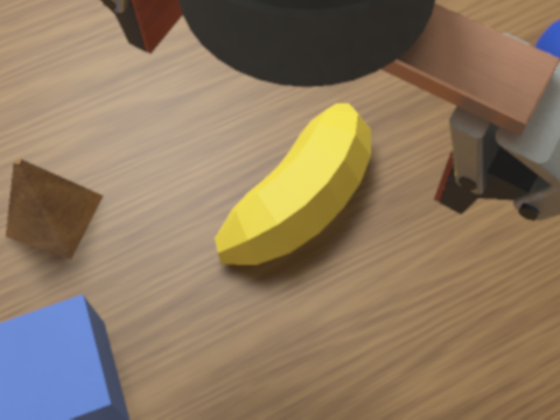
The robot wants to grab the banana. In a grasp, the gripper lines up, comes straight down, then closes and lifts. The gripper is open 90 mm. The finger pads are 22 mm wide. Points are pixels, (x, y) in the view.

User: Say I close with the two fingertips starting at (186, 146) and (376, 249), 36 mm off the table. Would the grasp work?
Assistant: No.
